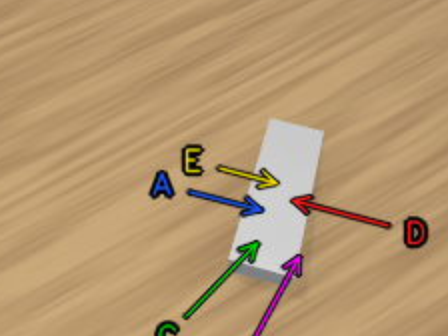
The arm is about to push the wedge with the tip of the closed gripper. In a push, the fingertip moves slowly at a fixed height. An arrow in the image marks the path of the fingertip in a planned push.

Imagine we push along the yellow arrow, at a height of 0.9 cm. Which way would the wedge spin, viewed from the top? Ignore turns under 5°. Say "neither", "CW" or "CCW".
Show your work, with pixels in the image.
The push goes from (219, 168) to (276, 182).
In the image, it goes mostly right.
The center of mass is at (274, 214).
The push's line passes above the center of mass.
Pushing right, above the center of mass, turns it clockwise.
Answer: CW
